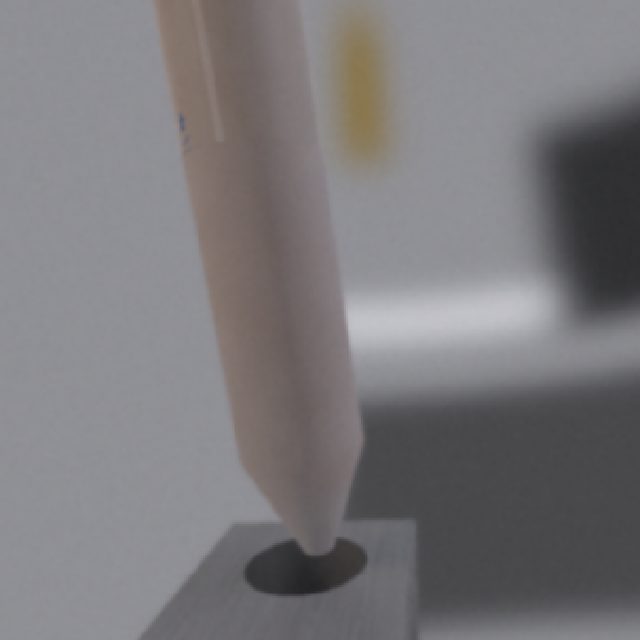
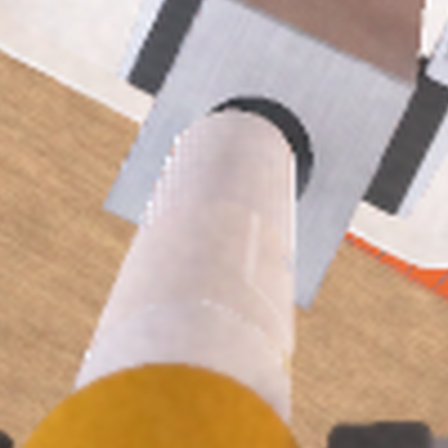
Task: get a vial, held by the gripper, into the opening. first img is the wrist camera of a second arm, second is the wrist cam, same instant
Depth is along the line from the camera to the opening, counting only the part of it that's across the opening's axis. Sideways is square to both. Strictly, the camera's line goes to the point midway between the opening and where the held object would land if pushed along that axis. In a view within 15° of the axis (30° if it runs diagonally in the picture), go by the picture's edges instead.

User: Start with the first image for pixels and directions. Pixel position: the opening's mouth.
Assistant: (306, 563)
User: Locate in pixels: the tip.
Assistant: (319, 547)
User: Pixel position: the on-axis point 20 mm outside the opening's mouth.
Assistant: (300, 447)
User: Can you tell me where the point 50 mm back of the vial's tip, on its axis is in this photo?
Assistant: (267, 235)
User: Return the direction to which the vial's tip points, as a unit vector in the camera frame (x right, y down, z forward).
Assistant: [0.11, 0.97, 0.20]
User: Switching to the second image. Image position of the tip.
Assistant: (236, 147)
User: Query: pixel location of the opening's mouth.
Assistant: (249, 159)
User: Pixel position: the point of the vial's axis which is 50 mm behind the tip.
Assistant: (214, 253)
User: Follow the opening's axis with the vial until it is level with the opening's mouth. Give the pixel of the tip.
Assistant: (240, 141)
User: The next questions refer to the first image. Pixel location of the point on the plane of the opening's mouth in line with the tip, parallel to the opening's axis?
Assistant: (320, 568)
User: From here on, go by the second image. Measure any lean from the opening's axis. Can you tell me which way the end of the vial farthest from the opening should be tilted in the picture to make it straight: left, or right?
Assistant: Left
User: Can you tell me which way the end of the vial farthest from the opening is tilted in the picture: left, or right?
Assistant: Right
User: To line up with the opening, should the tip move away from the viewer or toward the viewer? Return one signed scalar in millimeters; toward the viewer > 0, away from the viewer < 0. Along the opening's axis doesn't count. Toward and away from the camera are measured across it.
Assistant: -1.7
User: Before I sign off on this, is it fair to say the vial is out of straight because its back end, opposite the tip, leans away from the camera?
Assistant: No
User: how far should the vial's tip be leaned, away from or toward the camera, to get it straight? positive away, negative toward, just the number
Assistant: -3°
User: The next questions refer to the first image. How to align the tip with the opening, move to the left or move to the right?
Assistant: Left
